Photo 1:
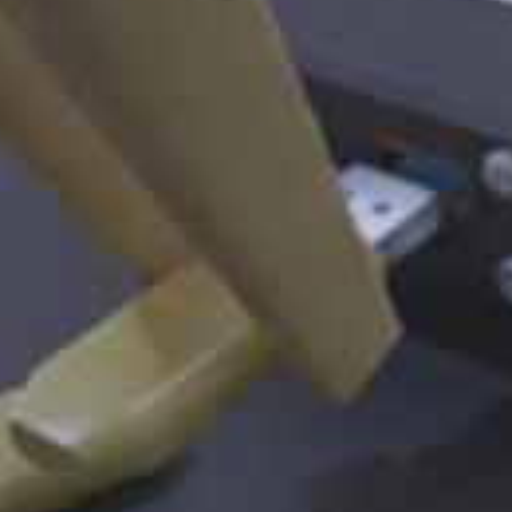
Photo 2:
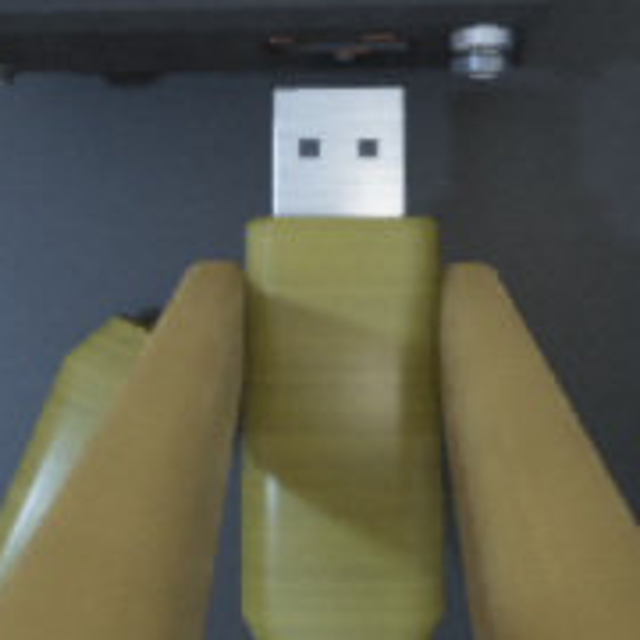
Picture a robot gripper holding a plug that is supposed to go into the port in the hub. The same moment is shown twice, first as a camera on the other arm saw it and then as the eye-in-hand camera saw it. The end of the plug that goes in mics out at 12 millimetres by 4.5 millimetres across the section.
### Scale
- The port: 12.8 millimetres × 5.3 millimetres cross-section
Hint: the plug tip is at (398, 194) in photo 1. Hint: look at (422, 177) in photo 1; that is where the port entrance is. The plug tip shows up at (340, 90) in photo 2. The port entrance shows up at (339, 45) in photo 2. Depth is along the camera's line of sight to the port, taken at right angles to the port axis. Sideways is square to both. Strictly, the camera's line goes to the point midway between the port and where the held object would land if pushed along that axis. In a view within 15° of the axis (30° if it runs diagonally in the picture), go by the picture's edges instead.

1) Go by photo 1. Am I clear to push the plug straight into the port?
Yes. It's lined up and straight, so slide it straight in.
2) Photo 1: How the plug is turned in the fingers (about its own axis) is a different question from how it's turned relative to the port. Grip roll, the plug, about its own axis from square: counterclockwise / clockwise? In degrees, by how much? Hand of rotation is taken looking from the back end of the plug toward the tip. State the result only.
5° counterclockwise
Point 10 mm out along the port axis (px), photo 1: (364, 219)
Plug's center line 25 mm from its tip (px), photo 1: (244, 308)
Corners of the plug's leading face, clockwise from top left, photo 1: (356, 163), (437, 192), (441, 226), (361, 196)
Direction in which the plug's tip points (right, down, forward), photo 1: [0.58, -0.46, 0.68]
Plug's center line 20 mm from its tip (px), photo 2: (341, 307)
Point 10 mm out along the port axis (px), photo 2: (339, 151)
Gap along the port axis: 0.0042 m
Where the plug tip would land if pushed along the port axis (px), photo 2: (340, 45)
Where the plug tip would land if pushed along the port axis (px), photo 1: (422, 176)
